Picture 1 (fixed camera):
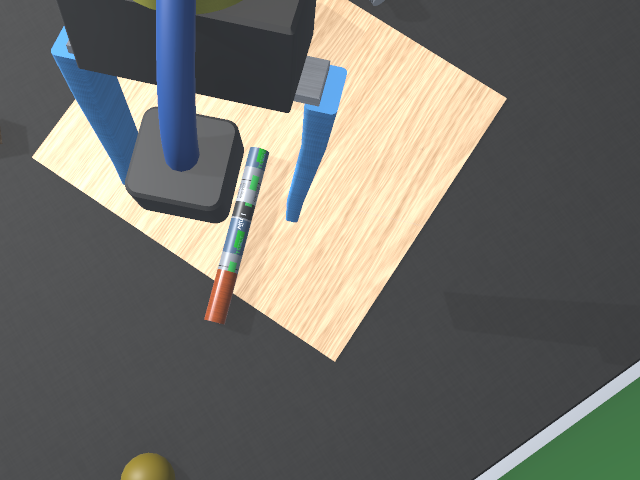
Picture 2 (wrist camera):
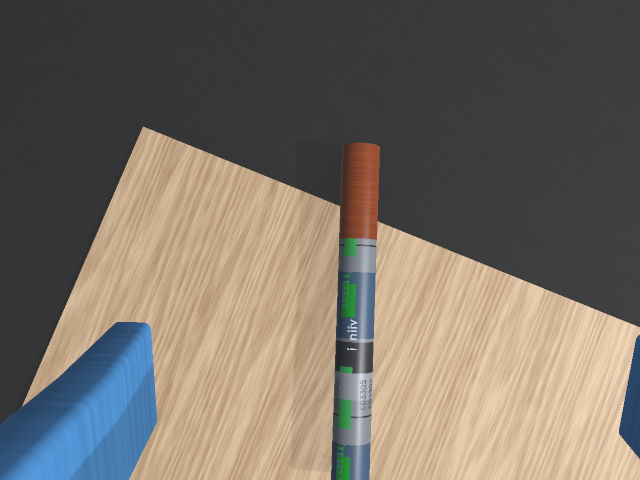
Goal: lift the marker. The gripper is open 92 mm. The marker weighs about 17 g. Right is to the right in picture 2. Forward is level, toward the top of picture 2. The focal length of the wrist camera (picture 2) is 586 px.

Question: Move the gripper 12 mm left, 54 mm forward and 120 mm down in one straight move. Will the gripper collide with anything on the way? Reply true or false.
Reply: false
